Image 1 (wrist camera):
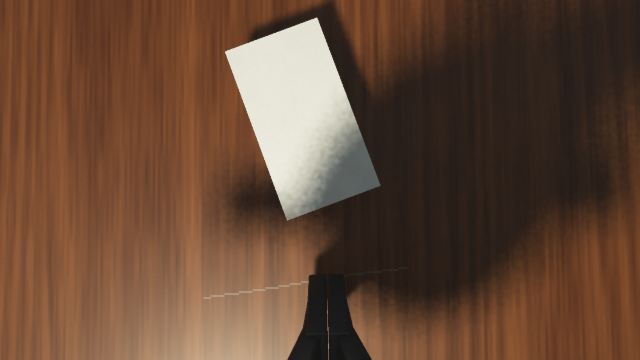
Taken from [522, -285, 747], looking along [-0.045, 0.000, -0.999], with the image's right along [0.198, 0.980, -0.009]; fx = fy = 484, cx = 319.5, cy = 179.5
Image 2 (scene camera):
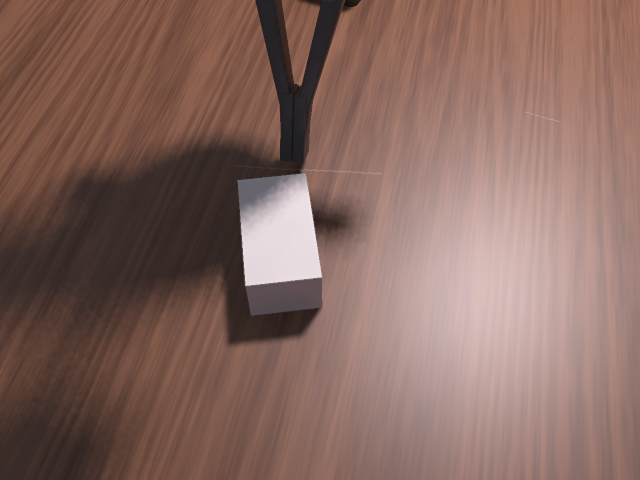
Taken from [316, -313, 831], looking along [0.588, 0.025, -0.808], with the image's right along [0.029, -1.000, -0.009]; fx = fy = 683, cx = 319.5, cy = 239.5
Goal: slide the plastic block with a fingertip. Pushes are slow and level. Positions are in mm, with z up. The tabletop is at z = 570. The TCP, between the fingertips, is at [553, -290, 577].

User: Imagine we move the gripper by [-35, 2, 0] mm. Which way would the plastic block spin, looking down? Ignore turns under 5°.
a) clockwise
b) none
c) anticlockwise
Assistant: b

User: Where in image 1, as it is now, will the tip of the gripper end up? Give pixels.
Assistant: [312, 192]

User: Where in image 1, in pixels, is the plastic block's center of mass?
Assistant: [303, 124]
